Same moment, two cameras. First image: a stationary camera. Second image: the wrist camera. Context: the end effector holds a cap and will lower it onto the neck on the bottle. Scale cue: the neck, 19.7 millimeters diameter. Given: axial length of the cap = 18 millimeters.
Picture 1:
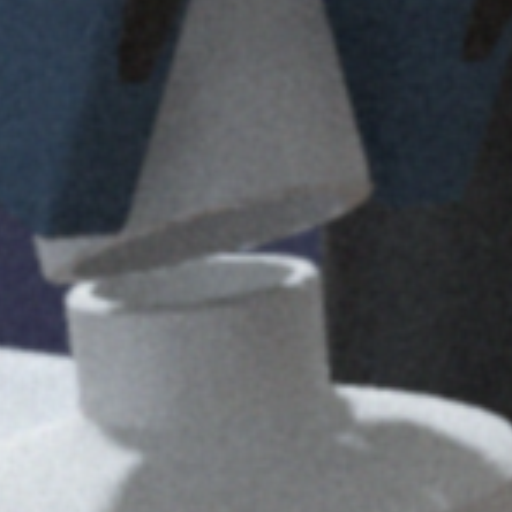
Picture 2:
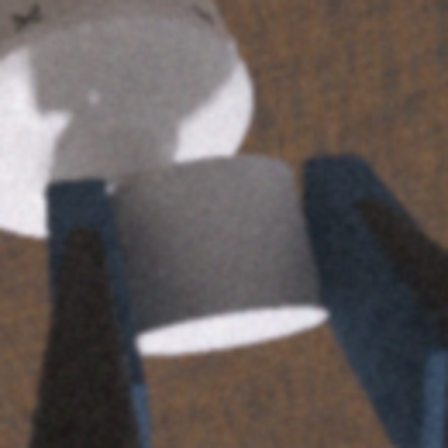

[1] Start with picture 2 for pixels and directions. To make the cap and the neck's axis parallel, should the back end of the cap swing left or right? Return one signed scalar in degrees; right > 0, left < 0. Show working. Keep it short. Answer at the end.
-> Leading end at (197, 187)
10 mm back along its center line: (212, 263)
If it were straight, that would be at (222, 251)
The difference has a component of 12.5 px left
At about 7.98 px/mm, that's 12.5 / 7.98 = 1.6 mm
Its back end leans asin(1.6 / 10) = 9° that way, so its leading end points right
Answer: 9
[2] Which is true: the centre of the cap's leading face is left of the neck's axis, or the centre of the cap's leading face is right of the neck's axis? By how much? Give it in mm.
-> 10.7 mm right
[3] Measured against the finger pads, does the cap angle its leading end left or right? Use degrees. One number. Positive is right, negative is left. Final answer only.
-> -2
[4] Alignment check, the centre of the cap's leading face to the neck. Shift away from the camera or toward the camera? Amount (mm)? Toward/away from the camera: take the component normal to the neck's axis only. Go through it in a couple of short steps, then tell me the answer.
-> Picture 2: leading end at (197, 187), neck at (126, 219)
Picture 1: leading end at (209, 236), neck at (192, 281)
Let g be the gap along the axis, d the offset away from picture 2's camera, and s the offset to the right in picture 2
s ≈ 10.7 mm
In picture 2 it looks -1.1 mm out along the axis: 0.83 g + 0.56 d - 0.03 s = -1.1
In picture 1 it looks 1.6 mm across the axis (right is positive): -0.79 d - 0.61 s = 1.6
Solving: g = 6.0 mm, d = -10.3 mm
Answer: 10.3 mm away
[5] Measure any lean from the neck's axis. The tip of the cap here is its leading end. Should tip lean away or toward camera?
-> away
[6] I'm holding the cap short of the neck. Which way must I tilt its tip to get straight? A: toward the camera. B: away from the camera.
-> B
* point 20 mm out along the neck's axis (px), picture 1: (164, 22)
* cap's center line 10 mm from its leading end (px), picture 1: (174, 105)
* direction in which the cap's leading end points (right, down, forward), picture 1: [0.26, 0.97, -0.03]
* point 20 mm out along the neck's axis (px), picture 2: (164, 346)
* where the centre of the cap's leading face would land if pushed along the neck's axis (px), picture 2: (184, 153)
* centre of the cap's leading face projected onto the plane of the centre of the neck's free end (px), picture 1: (217, 316)
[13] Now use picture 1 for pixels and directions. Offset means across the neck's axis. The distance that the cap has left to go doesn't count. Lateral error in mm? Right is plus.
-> 1.7 mm
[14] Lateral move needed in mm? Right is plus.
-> -1.7 mm
